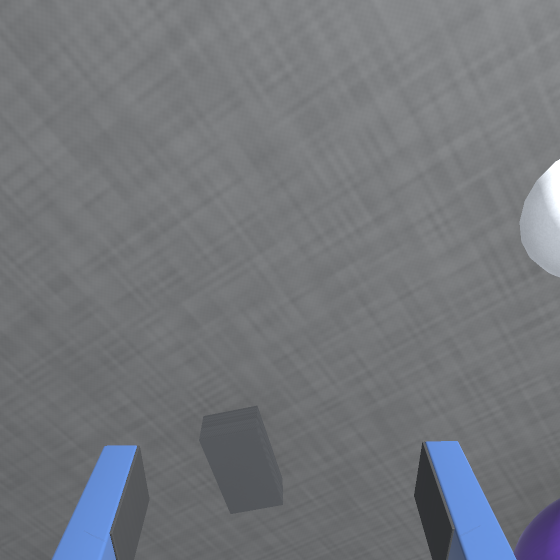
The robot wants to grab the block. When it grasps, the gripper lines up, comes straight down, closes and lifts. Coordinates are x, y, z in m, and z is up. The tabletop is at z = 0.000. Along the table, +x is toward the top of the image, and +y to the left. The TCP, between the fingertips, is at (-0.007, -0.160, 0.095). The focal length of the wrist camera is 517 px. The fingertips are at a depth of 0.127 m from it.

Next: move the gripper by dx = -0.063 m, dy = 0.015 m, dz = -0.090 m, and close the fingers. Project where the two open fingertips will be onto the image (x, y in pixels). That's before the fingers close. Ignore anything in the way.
(173, 415) and (320, 413)

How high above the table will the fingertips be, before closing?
0.005 m

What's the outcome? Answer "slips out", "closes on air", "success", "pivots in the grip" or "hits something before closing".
success
